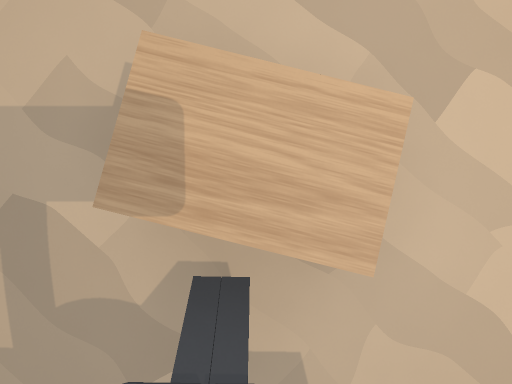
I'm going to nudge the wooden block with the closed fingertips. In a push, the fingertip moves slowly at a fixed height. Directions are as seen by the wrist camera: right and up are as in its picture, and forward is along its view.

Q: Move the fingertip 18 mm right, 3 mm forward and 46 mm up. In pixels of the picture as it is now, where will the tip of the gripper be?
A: (271, 164)

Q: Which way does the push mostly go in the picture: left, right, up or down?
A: up

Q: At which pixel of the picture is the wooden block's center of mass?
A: (254, 161)

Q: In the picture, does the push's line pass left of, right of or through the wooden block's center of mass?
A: Right of it

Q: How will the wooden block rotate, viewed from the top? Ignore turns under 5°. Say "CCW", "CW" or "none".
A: CCW
